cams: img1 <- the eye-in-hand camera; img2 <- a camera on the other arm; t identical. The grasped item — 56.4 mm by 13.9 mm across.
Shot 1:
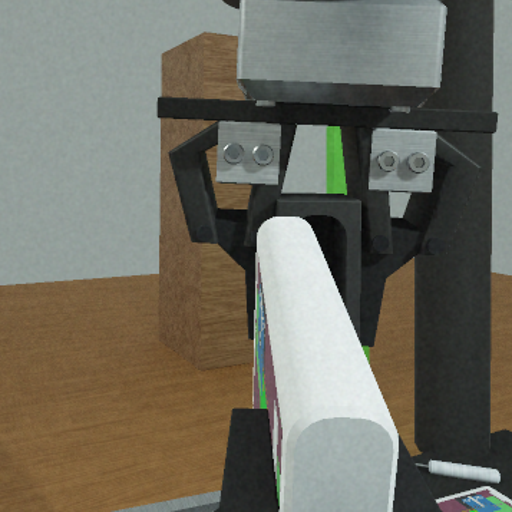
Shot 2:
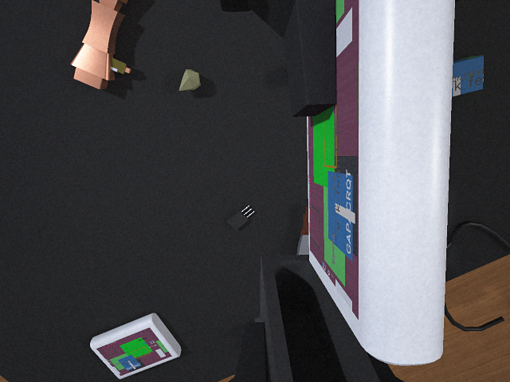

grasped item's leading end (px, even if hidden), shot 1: (281, 320)
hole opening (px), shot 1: (318, 321)
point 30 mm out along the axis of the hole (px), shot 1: (336, 362)
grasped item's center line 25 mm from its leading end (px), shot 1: (293, 381)
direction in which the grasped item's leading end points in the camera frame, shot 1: [0.01, -0.25, 0.97]
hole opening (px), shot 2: (309, 317)
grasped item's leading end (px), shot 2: (355, 293)
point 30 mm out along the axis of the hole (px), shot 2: (317, 215)
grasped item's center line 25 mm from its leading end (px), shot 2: (355, 195)
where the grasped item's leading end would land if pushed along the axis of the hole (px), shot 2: (351, 323)
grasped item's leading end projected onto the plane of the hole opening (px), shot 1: (279, 310)

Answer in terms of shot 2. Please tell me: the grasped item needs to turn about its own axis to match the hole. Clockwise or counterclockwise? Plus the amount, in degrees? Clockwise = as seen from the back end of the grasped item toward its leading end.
0 degrees

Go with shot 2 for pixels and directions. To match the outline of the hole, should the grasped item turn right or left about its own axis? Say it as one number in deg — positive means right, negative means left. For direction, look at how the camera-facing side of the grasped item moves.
0

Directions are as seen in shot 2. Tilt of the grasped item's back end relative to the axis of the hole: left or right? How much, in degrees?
6 degrees left

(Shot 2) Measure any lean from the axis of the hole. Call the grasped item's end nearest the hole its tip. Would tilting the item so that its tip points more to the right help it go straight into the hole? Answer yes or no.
no

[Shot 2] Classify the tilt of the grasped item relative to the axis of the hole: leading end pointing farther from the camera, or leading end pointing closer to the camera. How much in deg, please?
12 degrees closer

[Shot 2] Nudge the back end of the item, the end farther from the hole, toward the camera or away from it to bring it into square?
Toward the camera

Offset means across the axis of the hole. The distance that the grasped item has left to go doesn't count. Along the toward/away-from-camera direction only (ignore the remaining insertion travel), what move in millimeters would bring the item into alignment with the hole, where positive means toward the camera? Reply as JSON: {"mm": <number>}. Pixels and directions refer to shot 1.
{"mm": -6.2}

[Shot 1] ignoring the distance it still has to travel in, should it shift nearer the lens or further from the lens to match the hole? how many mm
further from the lens, 6.2 mm
